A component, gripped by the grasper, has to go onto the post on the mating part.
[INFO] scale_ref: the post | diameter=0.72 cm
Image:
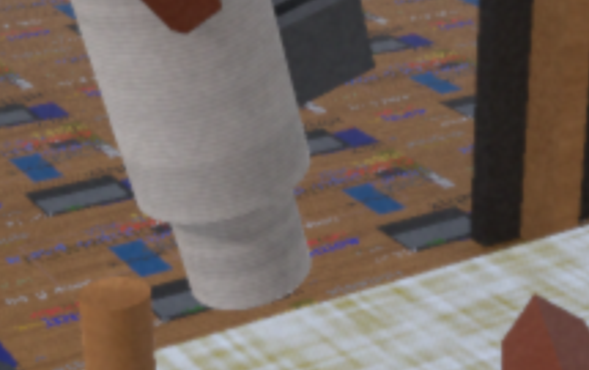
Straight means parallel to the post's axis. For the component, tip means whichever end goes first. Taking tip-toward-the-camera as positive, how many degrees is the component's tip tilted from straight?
-3.8 degrees

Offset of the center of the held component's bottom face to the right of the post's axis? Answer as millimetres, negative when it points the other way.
13.7

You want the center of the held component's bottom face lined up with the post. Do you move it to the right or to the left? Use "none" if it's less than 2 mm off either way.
Left

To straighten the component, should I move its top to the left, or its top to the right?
Top to the right

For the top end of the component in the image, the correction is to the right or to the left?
right

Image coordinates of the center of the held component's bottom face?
(252, 276)

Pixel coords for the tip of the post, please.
(114, 292)

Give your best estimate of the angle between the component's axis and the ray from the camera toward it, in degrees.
59.7

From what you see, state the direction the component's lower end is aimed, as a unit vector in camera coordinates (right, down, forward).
[0.18, 0.83, 0.52]

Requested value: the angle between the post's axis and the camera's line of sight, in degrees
63.1

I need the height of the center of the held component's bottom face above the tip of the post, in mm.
1.9

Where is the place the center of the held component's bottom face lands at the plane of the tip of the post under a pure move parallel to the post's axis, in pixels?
(252, 293)

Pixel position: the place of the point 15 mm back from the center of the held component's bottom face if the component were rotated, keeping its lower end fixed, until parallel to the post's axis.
(247, 136)
